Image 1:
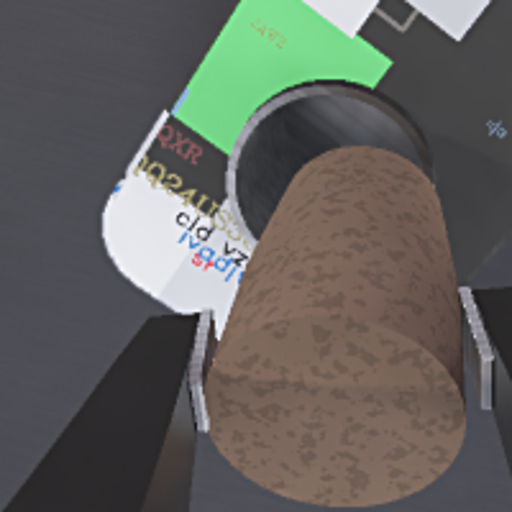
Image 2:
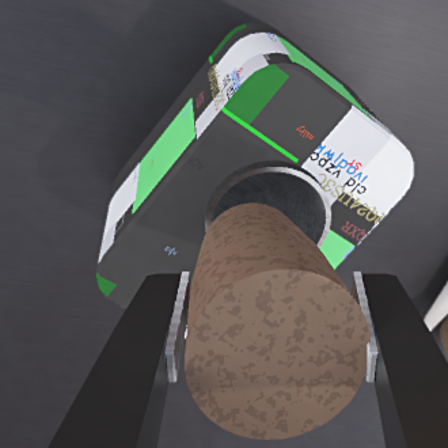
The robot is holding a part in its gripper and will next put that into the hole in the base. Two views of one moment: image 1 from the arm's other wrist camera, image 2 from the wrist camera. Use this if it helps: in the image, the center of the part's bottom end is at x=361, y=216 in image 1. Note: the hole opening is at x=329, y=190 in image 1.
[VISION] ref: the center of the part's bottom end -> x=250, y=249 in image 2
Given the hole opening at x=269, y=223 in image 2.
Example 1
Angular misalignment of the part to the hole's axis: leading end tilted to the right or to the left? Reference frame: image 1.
left
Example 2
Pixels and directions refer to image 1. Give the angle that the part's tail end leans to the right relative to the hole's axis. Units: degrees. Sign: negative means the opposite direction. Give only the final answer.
5
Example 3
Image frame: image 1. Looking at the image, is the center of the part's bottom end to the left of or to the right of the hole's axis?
right
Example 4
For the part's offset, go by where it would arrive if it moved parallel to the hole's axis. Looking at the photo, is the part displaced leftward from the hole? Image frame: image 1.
No
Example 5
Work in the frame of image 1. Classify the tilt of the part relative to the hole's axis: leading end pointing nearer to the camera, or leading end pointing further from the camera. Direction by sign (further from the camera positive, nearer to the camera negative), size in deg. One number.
-10
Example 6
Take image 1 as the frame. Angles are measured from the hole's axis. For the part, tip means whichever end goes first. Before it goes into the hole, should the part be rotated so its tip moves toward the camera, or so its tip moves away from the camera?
It should be rotated so its tip moves away from the camera.
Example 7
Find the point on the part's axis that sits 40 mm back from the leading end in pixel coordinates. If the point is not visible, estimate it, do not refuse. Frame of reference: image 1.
x=333, y=409
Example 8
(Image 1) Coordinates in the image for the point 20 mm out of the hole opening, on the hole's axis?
x=309, y=243
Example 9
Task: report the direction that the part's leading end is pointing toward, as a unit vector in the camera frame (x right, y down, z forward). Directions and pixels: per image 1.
[0.12, -0.67, 0.73]
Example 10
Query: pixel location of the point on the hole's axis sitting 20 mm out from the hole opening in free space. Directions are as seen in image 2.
x=284, y=273
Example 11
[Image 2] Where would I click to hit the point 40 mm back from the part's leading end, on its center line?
x=278, y=350
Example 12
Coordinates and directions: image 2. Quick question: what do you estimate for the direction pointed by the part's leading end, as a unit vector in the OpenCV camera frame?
[-0.15, -0.19, 0.97]
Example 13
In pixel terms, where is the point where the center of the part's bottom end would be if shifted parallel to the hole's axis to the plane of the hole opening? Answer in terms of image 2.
x=245, y=225
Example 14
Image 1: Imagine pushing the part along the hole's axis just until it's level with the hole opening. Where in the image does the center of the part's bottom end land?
x=369, y=190
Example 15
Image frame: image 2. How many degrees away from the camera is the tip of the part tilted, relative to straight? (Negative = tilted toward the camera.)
11°
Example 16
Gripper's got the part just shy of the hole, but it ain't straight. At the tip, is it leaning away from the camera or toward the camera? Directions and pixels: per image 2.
Away
